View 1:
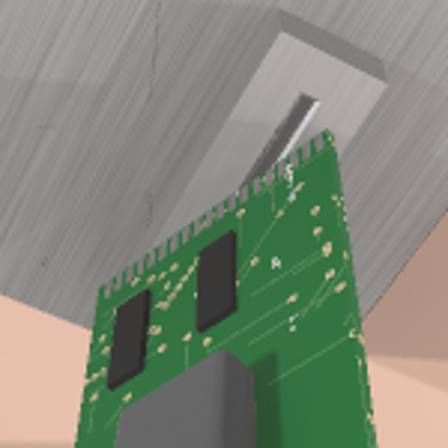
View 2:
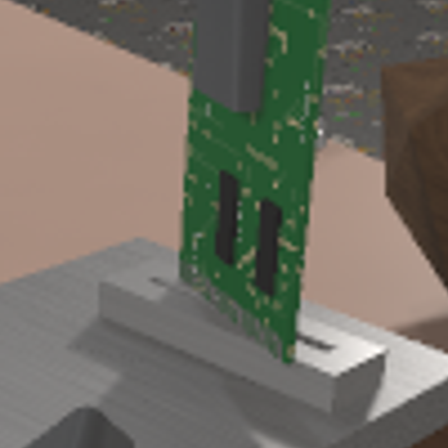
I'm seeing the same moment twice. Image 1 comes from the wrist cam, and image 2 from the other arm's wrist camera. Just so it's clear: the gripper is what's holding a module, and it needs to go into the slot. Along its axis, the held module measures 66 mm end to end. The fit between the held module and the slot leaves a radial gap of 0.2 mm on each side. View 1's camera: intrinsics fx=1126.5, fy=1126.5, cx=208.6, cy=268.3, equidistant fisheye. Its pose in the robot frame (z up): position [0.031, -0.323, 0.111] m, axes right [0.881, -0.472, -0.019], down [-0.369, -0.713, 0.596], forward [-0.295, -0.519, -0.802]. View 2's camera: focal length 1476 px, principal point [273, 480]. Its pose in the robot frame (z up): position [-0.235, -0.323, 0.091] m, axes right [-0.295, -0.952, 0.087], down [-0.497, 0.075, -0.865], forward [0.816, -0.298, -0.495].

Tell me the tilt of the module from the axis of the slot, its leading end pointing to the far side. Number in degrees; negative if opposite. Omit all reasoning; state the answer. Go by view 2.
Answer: 0
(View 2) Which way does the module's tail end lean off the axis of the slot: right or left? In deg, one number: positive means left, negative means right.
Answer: 0
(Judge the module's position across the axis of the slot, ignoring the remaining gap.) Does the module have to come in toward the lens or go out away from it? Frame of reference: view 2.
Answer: out
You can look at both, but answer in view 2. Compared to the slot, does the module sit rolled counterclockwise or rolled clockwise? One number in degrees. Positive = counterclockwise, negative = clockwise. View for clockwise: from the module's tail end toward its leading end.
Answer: -22
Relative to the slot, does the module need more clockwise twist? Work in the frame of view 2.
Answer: No.
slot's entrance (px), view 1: [233, 217]
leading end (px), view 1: [211, 214]
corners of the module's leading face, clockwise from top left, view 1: [99, 286], [326, 128], [333, 136], [107, 293]
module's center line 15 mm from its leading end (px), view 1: [209, 284]
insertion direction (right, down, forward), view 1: [0.02, -0.60, 0.80]
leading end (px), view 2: [233, 318]
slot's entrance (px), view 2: [239, 313]
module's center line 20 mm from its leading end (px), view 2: [241, 208]
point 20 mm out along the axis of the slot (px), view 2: [248, 204]
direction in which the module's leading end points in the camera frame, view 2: [-0.09, 0.86, 0.50]
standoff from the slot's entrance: 0.2 mm
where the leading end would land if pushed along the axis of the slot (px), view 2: [232, 319]
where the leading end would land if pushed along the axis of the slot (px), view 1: [211, 214]
